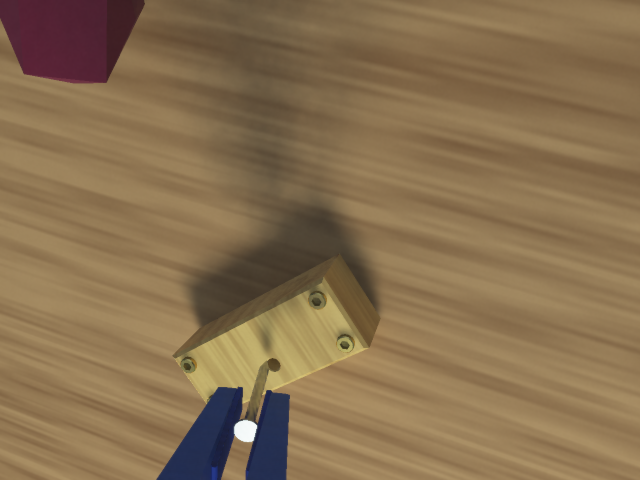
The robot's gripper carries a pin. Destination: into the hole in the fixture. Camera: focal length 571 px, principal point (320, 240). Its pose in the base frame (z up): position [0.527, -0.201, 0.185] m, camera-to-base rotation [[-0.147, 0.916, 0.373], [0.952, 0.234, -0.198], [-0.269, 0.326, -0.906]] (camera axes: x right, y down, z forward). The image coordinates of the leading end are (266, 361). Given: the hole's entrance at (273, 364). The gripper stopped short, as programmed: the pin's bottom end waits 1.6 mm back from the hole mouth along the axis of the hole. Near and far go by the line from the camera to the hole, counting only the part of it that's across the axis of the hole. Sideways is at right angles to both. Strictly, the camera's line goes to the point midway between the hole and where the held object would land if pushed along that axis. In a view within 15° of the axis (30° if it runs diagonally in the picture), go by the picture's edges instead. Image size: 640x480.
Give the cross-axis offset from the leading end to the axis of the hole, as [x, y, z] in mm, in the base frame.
[1.9, 2.1, 0.0]

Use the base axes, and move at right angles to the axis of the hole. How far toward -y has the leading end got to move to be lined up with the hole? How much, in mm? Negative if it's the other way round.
-2

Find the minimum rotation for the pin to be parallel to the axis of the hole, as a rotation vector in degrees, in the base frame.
[12, 1, 0]

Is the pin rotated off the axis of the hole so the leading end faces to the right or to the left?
Left

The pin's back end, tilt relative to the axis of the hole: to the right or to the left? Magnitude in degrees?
Right, 10°
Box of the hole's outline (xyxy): [266, 358, 279, 371]
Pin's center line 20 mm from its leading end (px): (256, 395)
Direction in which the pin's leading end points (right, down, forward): [0.07, -0.35, 0.94]
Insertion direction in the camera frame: [0.27, -0.33, 0.91]
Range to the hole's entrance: 20.4 cm
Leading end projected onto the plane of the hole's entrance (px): (268, 358)
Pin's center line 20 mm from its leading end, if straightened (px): (243, 394)
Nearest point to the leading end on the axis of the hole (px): (271, 367)
